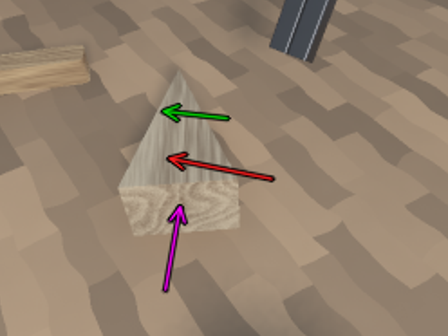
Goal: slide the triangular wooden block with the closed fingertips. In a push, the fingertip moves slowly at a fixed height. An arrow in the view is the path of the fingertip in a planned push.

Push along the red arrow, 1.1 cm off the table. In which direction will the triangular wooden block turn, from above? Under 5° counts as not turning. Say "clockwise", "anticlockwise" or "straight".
anticlockwise
